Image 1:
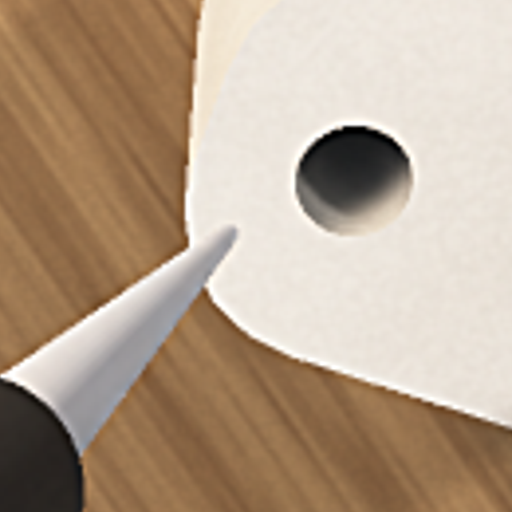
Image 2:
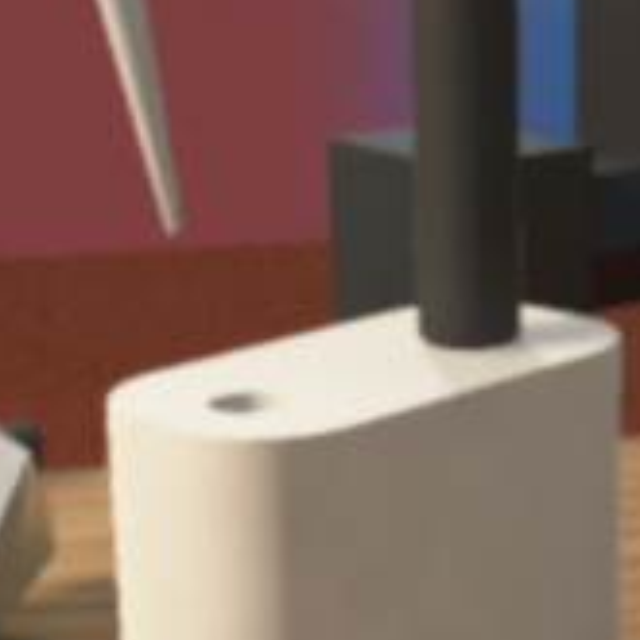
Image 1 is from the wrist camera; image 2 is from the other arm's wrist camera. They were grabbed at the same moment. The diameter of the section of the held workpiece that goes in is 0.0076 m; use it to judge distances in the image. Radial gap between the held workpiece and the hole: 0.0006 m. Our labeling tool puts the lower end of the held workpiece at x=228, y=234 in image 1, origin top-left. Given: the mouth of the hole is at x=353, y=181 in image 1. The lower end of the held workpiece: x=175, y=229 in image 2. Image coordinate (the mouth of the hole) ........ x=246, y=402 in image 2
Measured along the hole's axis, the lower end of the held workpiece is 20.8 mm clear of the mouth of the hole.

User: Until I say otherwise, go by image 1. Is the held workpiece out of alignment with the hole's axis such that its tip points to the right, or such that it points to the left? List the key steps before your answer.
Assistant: Tip at x=228, y=234
30 mm back along its center line: x=106, y=352
If it were straight, that would be at x=224, y=375
The difference has a component of 117.4 px to the left
At about 16.59 px/mm, that's 117.4 / 16.59 = 7.1 mm
Its back end leans asin(7.1 / 30) = 14° that way, so its tip points to the right
Final answer: Right
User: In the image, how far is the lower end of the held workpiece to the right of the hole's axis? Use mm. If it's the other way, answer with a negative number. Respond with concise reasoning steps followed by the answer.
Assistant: Tip at x=228, y=234, hole at x=353, y=181
Gap along the axis ≈ 20.8 mm
Pushed straight in, it lands at x=230, y=155
Its miss has a component of 122.1 px to the left
Scale that way ≈ 13.41 px/mm
Offset = 122.1 / 13.41 = 9.1 mm
Final answer: -9.1
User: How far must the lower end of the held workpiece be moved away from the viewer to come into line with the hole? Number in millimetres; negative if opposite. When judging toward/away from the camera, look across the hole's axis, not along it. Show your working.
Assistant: Image 1: tip at x=228, y=234, hole at x=353, y=181
Image 2: tip at x=175, y=229, hole at x=246, y=402
Let g be the gap along the axis, d the offset away from image 1's camera, and s the offset to the right in image 1
s ≈ -9.1 mm
In image 1 it looks 2.5 mm out along the axis: 0.27 g + 0.96 d + 0.07 s = 2.5
In image 2 it looks 18.2 mm out along the axis: 0.96 g - 0.12 d + 0.24 s = 18.2
Solving: g = 20.9 mm, d = -2.6 mm
Final answer: 2.6
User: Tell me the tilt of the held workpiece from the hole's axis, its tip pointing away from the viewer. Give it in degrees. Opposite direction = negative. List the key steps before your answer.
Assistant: Tip at x=228, y=234
30 mm back along its center line: x=106, y=352
If it were straight, that would be at x=224, y=375
The difference has a component of 24.6 px toward the viewer
At about 15.46 px/mm, that's 24.6 / 15.46 = 1.6 mm
Its back end leans asin(1.6 / 30) = 3° that way, so its tip points away from the viewer
Final answer: 3
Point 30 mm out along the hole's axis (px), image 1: x=368, y=303
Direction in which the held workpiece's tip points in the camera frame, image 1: [0.42, -0.30, 0.86]
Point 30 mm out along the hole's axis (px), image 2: x=234, y=128
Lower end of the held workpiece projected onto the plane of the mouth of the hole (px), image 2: x=185, y=422
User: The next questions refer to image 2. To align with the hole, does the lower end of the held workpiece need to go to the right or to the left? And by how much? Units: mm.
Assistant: 6.6 mm right
